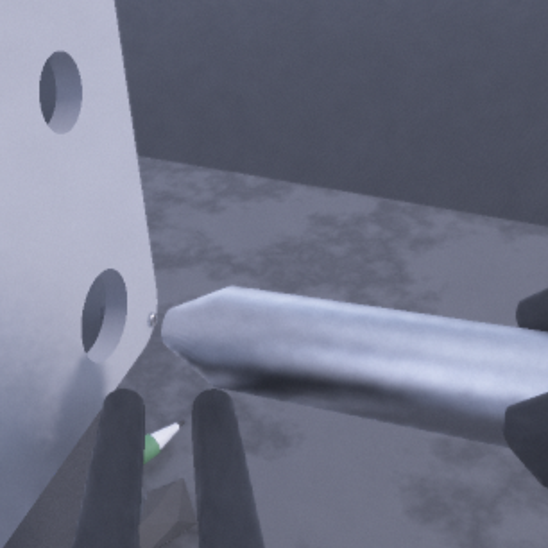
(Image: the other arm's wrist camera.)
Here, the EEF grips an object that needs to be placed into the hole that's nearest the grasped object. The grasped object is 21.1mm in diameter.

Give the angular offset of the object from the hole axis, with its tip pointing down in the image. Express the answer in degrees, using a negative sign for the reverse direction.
0

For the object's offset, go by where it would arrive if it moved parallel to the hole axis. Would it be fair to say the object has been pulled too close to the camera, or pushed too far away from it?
pulled

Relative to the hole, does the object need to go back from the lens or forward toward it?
Back from the lens, 9.0 mm.
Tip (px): (169, 326)
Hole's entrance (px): (105, 315)
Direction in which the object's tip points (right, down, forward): [-0.90, -0.15, 0.41]
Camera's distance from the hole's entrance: 17.7 cm
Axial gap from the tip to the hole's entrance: 20.2 mm
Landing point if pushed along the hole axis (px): (87, 312)
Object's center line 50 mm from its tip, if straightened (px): (414, 368)
